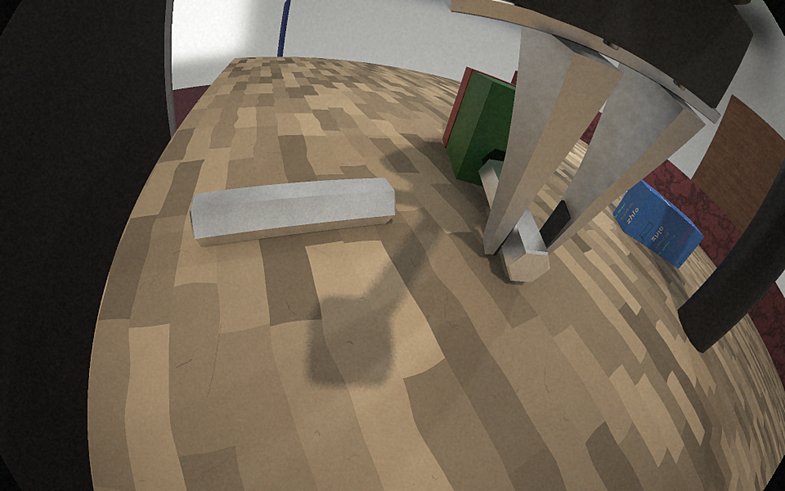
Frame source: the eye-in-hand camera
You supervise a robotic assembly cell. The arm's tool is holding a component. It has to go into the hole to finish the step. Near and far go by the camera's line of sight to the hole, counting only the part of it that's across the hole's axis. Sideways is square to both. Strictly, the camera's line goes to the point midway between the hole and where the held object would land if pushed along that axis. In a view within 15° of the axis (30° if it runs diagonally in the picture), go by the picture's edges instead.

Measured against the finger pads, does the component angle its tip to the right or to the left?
Right

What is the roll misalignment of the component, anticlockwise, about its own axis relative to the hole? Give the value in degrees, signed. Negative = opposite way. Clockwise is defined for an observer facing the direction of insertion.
11

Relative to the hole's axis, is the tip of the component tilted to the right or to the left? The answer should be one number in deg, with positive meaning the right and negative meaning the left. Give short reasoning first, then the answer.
Tip at [493, 172]
50 mm back along its center line: [507, 206]
If it were straight, that would be at [510, 206]
The difference has a component of 3.1 px to the left
At about 1.43 px/mm, that's 3.1 / 1.43 = 2.2 mm
Its rear end leans asin(2.2 / 50) = 3° that way, so its tip points to the right
Final answer: 3
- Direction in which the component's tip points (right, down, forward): [0.10, -0.67, 0.73]
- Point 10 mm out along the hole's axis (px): [500, 169]
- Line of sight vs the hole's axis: 30°
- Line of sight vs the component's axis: 30°
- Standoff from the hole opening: 9.8 mm
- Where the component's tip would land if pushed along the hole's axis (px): [490, 167]
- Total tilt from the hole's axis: 3°
